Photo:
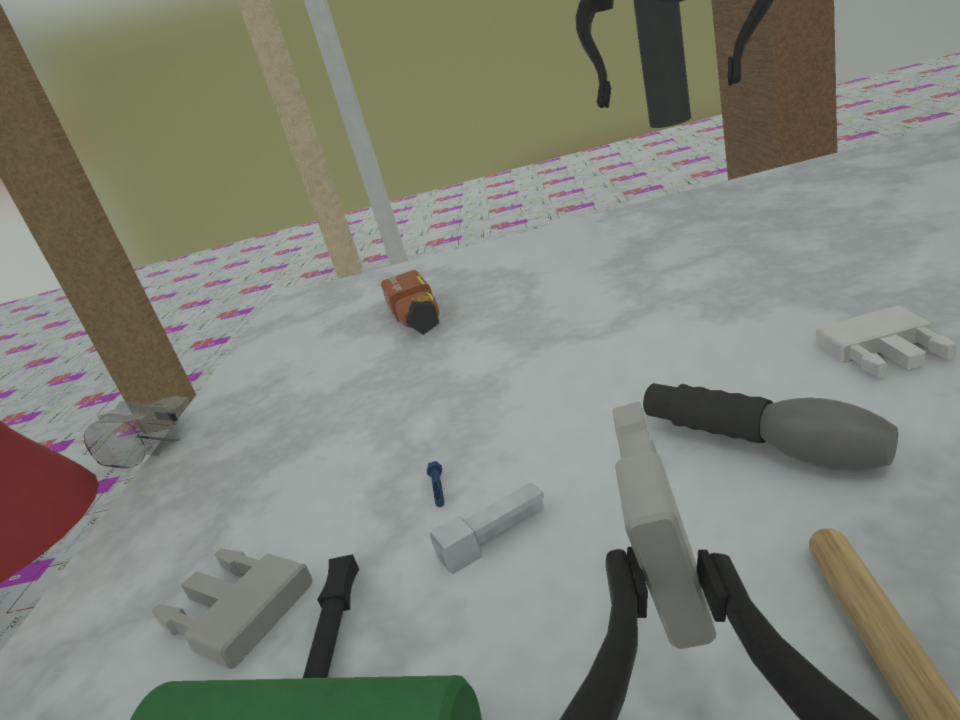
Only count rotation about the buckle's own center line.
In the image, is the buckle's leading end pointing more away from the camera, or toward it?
away
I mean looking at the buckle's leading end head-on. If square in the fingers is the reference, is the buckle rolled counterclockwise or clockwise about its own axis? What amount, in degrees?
19.6 degrees clockwise
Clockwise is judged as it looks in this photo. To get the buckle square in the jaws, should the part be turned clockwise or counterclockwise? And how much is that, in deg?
19.6 degrees clockwise
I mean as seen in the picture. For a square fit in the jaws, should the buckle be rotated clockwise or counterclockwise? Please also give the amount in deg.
19.6 degrees clockwise
